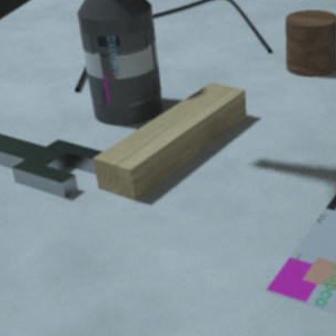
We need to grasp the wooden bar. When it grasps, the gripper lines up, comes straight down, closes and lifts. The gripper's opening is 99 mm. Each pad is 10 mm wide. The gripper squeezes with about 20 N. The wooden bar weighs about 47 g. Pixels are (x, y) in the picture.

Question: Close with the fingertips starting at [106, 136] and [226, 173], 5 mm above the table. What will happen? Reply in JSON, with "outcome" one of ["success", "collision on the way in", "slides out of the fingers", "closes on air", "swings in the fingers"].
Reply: {"outcome": "success"}
